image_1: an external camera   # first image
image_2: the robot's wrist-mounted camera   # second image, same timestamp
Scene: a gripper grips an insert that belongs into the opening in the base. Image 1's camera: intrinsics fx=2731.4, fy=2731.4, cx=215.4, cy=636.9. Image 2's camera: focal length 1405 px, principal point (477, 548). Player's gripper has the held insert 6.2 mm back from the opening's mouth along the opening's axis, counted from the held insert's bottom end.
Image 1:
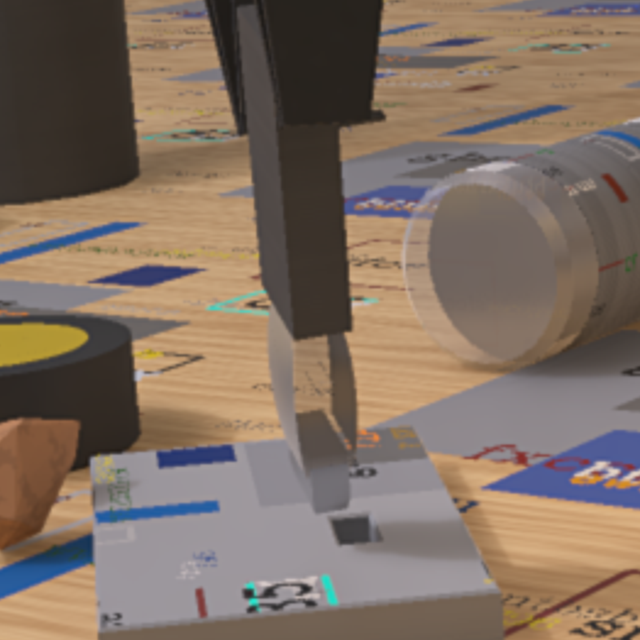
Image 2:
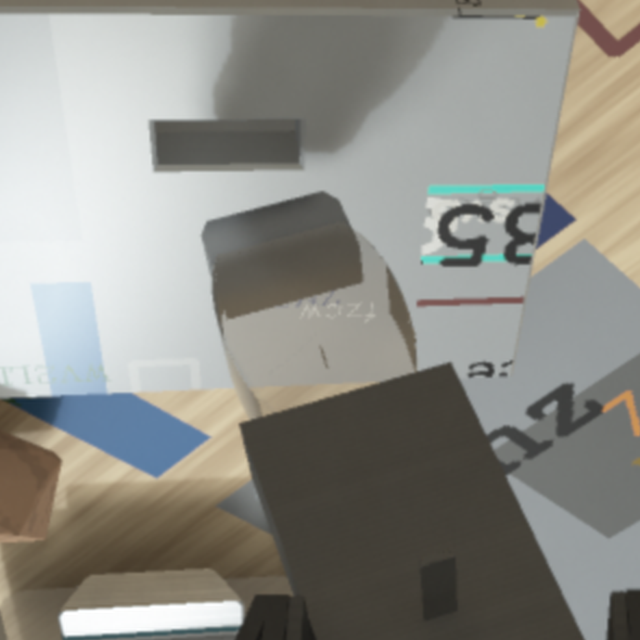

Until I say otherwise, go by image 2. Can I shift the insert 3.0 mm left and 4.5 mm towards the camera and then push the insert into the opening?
No. Swing the insert's tail end 12° left, pivoting on its leading end. Twist it 7° clockwise, as seen from its tail end. Then make that move, and guide it straight in.

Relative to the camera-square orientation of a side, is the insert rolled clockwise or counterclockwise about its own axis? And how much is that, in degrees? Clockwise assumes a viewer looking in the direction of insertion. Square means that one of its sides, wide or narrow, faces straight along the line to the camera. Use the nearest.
9° clockwise
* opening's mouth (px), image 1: (354, 528)
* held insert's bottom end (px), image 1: (321, 492)
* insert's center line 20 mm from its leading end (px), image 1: (309, 352)
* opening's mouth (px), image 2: (228, 145)
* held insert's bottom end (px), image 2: (267, 222)
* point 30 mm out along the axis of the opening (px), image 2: (248, 369)
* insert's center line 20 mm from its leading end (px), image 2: (328, 368)
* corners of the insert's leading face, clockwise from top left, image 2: (206, 221), (322, 190), (326, 223), (213, 253)
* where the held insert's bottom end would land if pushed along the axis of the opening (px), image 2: (263, 180)
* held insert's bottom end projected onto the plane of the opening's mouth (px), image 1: (324, 538)
